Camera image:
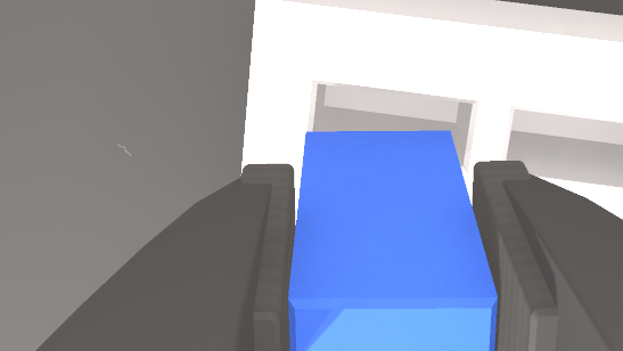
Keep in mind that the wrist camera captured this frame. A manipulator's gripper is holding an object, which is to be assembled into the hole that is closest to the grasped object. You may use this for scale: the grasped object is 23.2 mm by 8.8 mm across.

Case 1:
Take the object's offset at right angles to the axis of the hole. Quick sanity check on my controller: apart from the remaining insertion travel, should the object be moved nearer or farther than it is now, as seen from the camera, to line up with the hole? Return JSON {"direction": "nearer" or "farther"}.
{"direction": "nearer"}

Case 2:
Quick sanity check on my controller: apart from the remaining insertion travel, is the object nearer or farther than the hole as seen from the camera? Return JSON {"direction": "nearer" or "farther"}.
{"direction": "farther"}

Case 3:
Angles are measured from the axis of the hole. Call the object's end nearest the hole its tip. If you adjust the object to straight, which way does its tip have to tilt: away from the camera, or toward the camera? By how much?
Away from the camera, 5 degrees

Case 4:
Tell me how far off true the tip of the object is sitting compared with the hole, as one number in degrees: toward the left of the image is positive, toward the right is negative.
5°

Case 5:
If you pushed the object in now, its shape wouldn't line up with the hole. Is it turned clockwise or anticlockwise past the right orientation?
It's turned anticlockwise past it.

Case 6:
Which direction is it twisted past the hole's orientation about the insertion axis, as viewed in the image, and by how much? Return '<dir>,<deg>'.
counterclockwise,7

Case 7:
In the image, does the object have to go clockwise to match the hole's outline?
Yes.

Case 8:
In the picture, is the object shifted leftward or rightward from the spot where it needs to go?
It's shifted leftward.

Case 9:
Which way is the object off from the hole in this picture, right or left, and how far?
Left, 1.7 mm
